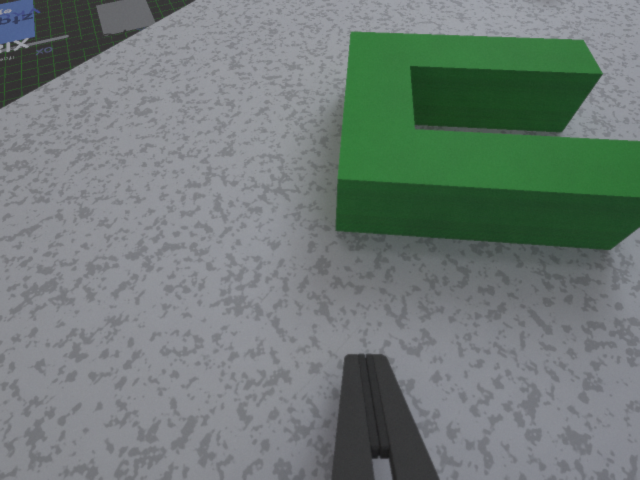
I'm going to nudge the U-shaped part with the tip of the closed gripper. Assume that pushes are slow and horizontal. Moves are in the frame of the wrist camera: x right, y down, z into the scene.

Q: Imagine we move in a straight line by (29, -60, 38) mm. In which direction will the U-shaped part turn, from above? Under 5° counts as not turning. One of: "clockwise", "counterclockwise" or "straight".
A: straight
